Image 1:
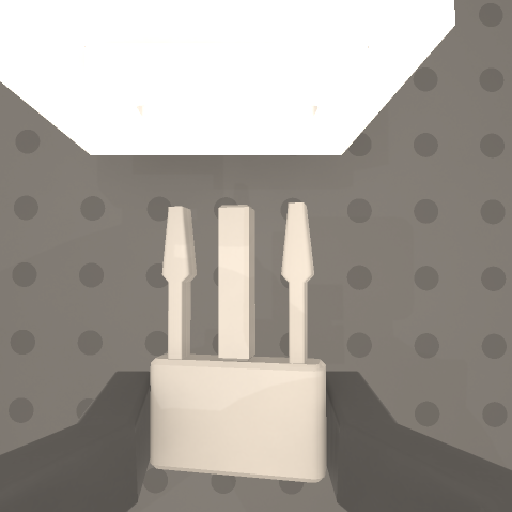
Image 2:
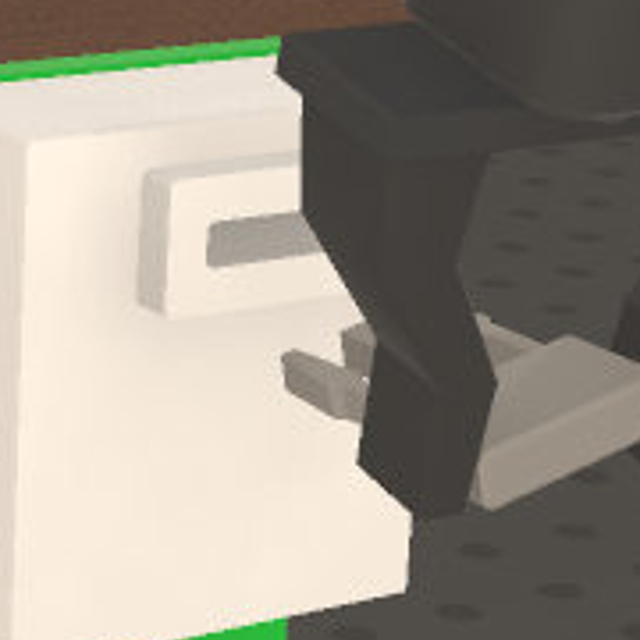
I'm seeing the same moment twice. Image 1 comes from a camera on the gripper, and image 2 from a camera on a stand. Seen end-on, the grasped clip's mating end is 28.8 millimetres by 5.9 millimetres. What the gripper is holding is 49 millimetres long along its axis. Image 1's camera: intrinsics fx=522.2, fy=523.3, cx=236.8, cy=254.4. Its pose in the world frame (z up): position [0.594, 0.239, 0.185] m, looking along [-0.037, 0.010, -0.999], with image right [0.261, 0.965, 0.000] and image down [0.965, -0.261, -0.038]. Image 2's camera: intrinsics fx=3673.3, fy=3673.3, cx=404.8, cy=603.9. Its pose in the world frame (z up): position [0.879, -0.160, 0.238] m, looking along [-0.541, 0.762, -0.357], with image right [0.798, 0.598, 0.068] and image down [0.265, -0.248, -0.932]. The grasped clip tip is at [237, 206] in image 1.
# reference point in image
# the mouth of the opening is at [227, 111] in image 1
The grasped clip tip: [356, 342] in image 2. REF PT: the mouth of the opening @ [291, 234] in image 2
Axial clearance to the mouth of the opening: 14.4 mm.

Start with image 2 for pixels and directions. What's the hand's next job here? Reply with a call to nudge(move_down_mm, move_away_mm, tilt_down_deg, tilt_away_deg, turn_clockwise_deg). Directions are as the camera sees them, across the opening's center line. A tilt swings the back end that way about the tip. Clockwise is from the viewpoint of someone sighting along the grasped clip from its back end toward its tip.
nudge(-10.4, -6.7, 0, 0, 13)
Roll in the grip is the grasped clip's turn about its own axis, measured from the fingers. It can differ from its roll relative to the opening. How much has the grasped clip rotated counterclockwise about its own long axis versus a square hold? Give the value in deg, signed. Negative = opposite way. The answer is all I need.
13
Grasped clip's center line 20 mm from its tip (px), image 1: [237, 312]
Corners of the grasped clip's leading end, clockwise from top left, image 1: [167, 206], [303, 202], [306, 206], [178, 210]
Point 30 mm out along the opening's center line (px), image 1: [227, 290]
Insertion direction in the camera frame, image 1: [0.00, -1.00, 0.04]
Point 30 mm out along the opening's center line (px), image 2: [421, 288]
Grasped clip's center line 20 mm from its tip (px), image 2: [443, 381]
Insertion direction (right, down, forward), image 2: [-0.61, -0.32, 0.72]
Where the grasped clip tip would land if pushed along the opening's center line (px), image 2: [296, 315]
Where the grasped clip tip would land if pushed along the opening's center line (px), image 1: [237, 131]
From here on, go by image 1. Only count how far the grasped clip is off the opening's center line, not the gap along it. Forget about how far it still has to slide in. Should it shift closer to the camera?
Yes
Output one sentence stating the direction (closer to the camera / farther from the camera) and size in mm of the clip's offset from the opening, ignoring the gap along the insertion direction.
The clip is 12.3 mm farther from the camera.
